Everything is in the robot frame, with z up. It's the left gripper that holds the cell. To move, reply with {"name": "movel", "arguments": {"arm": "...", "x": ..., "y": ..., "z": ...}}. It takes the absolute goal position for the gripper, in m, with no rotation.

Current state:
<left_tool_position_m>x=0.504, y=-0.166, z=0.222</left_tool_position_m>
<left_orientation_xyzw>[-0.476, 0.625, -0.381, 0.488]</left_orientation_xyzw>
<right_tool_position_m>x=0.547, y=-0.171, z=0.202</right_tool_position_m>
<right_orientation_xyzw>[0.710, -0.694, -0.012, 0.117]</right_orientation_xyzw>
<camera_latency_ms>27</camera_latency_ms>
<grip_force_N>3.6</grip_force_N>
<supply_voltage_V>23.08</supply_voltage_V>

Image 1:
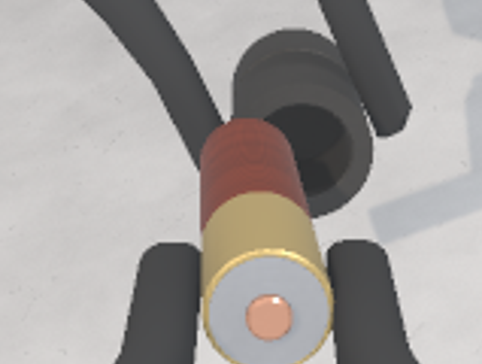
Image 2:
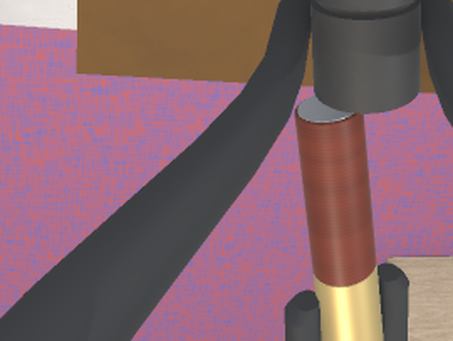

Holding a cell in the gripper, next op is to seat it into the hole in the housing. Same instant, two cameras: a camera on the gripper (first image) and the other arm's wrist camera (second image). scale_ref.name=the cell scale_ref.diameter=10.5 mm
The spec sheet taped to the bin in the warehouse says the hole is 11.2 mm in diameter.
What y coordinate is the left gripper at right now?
-0.166 m
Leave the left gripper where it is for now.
{"name": "movel", "arguments": {"arm": "left", "x": 0.504, "y": -0.166, "z": 0.222}}
